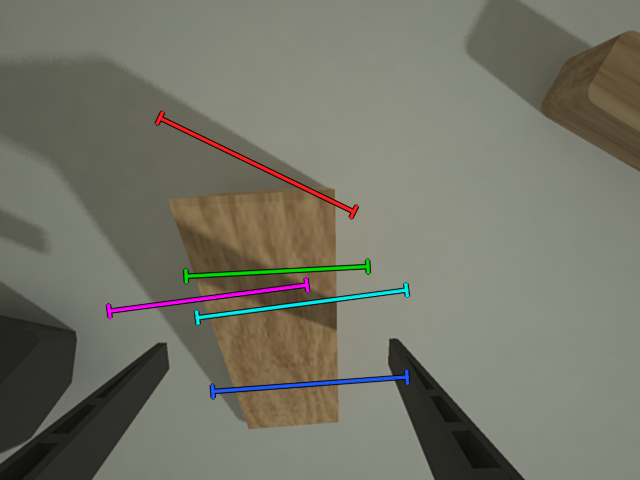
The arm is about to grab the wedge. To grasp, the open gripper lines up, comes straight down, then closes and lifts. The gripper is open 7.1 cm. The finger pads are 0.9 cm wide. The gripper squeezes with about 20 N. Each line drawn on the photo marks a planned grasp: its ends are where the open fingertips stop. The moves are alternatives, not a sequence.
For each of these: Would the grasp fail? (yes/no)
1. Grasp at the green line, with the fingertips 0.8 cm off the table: no
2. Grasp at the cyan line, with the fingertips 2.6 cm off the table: no
